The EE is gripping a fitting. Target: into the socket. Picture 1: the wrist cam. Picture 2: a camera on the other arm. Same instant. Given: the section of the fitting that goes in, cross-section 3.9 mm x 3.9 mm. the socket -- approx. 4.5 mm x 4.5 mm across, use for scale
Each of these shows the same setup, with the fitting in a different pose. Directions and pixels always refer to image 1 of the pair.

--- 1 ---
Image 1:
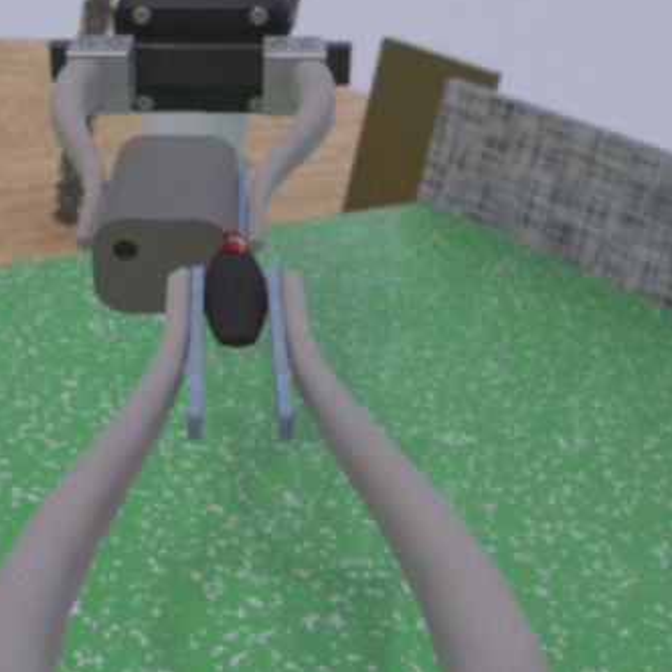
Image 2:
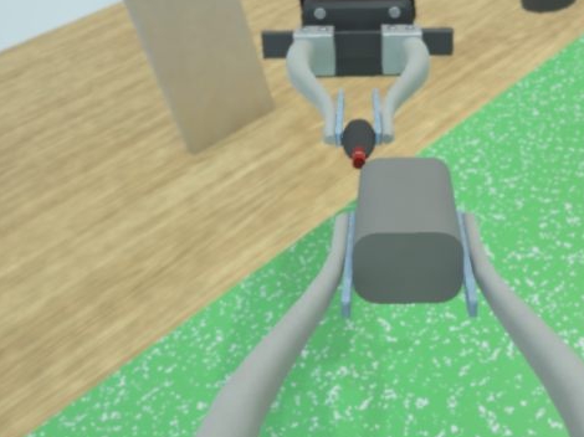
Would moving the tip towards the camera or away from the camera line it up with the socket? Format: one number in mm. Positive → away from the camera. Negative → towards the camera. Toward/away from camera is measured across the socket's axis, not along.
7.0
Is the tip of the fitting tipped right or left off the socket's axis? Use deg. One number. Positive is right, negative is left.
-3
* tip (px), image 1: [233, 239]
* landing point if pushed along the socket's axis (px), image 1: [233, 234]
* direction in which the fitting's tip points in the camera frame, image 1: [0.00, -0.45, 0.89]

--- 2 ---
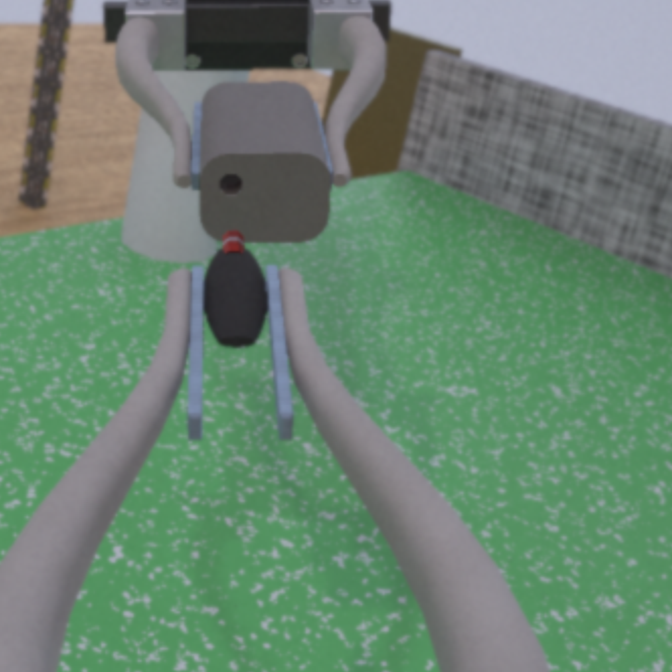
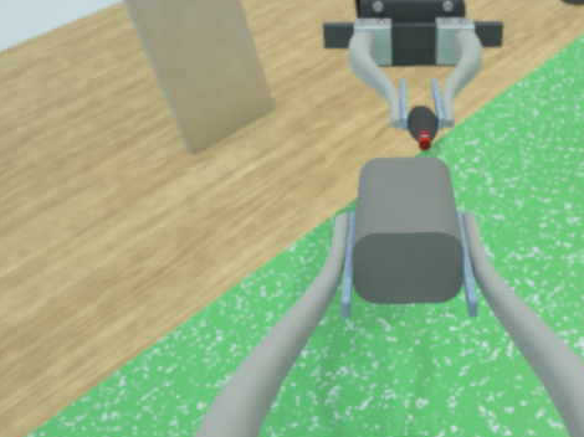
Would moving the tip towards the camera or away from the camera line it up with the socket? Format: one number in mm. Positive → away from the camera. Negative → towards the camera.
0.0
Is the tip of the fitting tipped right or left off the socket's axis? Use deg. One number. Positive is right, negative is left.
0
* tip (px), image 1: [233, 239]
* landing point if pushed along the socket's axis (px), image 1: [231, 184]
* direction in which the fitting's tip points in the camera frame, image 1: [0.00, -0.45, 0.89]

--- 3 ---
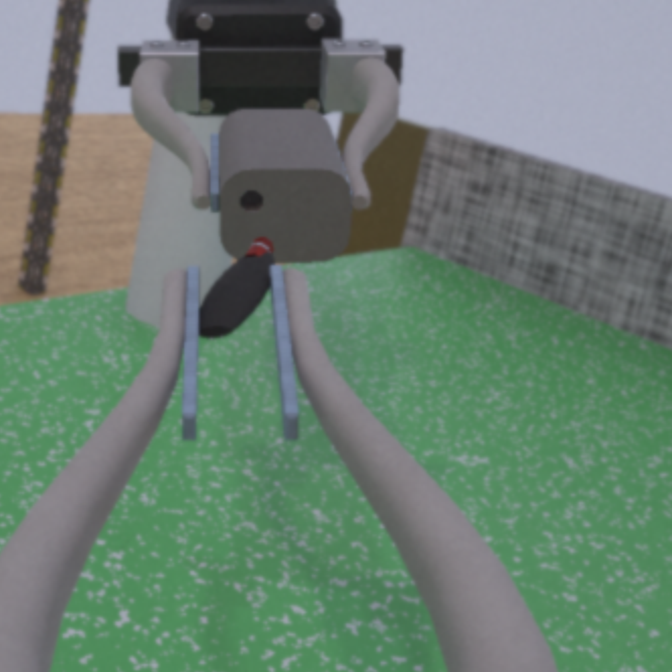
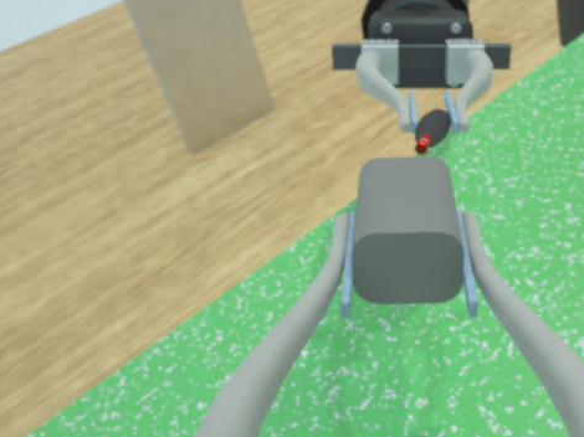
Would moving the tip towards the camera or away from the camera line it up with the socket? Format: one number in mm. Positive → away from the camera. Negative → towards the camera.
-0.5
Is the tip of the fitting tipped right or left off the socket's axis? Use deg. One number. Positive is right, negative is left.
15
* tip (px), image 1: [263, 246]
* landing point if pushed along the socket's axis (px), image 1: [258, 203]
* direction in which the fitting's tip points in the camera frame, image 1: [0.27, -0.36, 0.89]

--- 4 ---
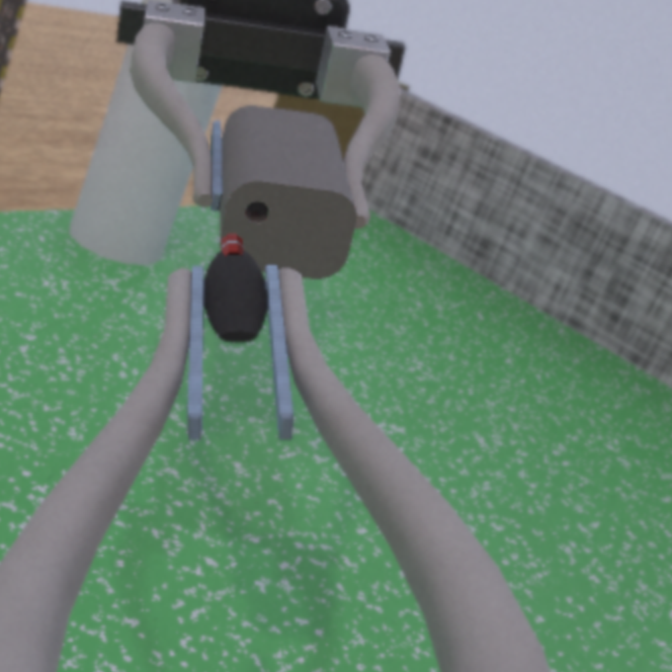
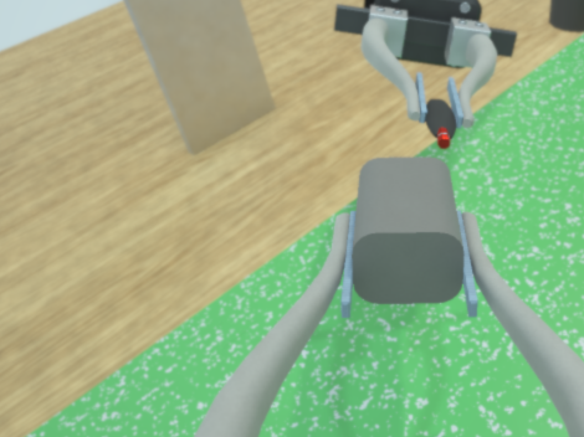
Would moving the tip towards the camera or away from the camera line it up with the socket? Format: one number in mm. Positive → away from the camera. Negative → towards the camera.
3.7
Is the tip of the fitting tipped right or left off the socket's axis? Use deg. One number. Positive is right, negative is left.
-1
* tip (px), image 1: [232, 243]
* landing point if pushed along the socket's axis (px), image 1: [230, 197]
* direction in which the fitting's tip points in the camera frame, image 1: [-0.01, -0.40, 0.92]
